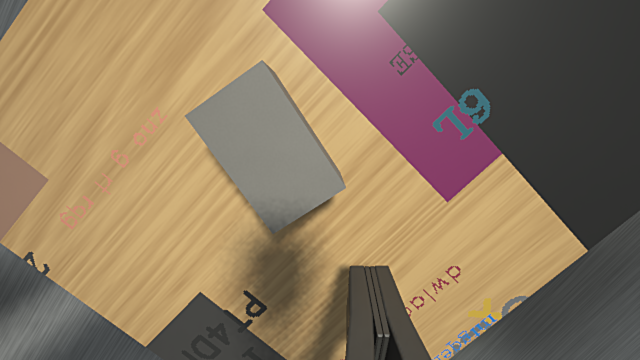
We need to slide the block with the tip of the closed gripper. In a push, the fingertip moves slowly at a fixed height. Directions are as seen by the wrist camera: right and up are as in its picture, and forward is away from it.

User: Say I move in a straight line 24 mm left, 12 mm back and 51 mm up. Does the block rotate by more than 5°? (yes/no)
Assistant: yes

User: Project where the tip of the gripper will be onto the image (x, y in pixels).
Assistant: (303, 154)

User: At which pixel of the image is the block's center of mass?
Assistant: (273, 148)

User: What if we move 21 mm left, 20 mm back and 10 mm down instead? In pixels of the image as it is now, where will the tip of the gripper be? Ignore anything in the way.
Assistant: (312, 341)

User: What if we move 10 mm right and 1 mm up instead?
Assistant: (392, 284)
